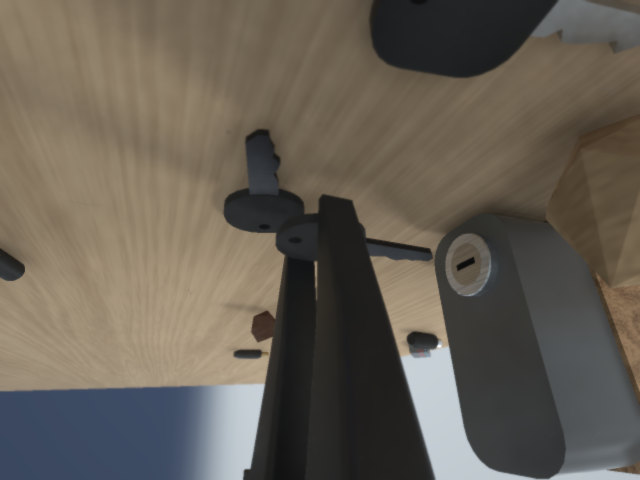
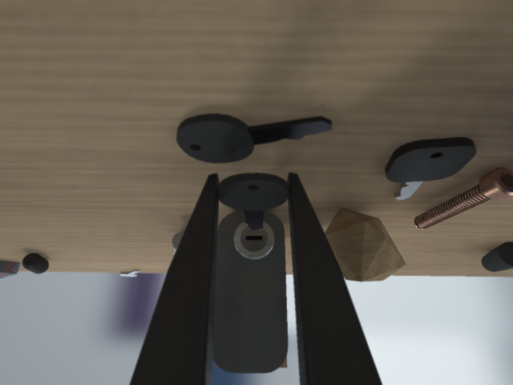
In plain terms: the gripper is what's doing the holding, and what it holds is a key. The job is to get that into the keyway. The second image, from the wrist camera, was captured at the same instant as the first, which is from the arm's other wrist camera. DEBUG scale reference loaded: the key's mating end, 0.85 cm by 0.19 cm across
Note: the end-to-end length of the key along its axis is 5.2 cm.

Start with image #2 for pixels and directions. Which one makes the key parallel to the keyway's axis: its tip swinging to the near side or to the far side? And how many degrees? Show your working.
If it were straight, the key would be seen about 17° from end-on
It's seen about 19° from end-on
Its rear end leans 19 - 17 = 2° to the far side, so its tip points to the near side
So: Far side, 2°
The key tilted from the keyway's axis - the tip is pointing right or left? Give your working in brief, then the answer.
Tip at (253, 228)
50 mm back along its center line: (253, 178)
If it were straight, that would be at (249, 184)
The difference has a component of 4.4 px right
At about 3.01 px/mm, that's 4.4 / 3.01 = 1.5 mm
Its rear end leans asin(1.5 / 50) = 2° that way, so its tip points left
So: Left
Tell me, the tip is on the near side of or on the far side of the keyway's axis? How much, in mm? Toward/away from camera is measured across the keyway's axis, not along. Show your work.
Image #2: tip at (253, 228), keyway at (254, 238)
Image #1: tip at (430, 257), keyway at (465, 264)
Let g be the gap along the axis, d the offset away from image #2's camera, and s the offset to the right in image #2
s ≈ 0.4 mm
In image #2 it looks 4.7 mm out along the axis: 0.26 g + 0.97 d = 4.7
In image #1 it looks 10.9 mm out along the axis: 0.75 g + 0.33 d - 0.57 s = 10.9
Solving: g = 14.4 mm, d = 1.0 mm
So: Far side, 1.0 mm
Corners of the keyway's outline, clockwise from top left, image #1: (456, 265), (473, 256), (475, 262), (457, 271)
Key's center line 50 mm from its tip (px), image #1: (283, 233)
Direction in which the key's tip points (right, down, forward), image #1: [0.93, 0.15, 0.34]
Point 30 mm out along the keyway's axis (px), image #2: (252, 220)
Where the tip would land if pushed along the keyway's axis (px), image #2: (254, 236)
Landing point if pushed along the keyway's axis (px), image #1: (465, 261)
